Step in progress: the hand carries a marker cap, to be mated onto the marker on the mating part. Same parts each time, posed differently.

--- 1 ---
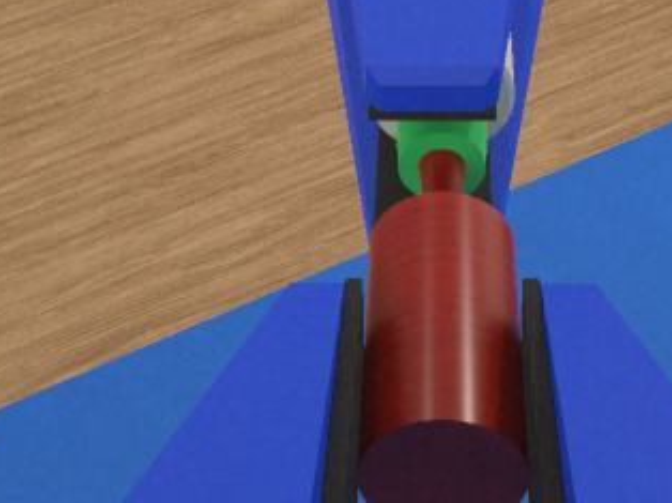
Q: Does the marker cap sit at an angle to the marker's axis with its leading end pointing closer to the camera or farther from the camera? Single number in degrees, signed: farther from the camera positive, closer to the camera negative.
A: 0
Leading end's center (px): [442, 244]

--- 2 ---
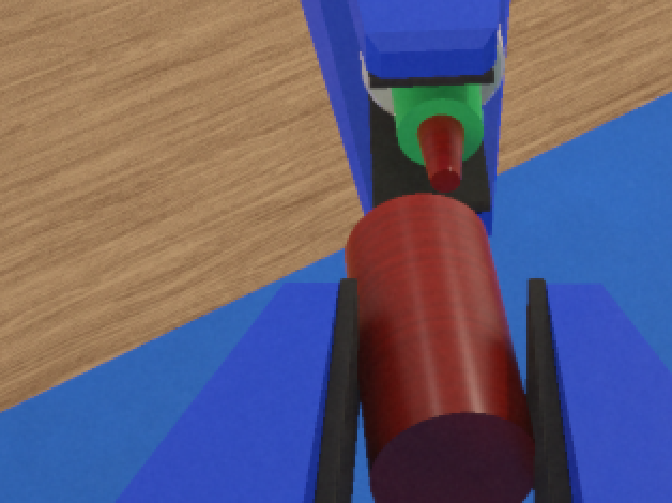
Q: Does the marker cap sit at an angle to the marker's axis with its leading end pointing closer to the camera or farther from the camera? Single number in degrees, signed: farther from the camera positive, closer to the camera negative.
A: +1
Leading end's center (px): [416, 248]
